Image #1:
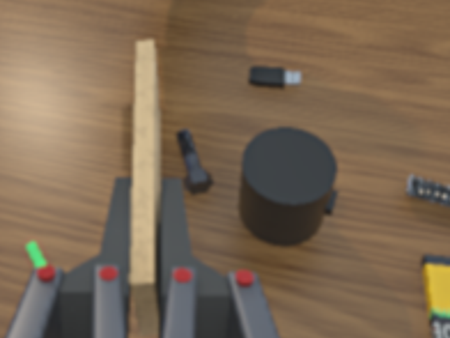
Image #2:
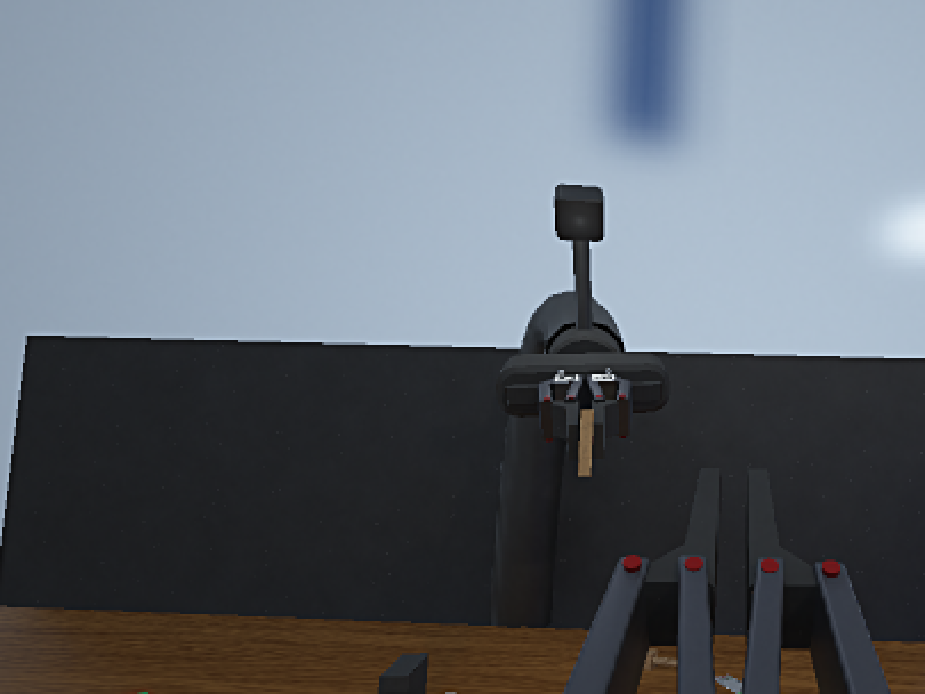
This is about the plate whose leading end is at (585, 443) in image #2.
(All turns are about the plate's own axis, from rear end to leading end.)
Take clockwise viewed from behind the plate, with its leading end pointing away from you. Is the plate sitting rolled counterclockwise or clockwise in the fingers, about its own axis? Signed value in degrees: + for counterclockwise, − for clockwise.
4.9
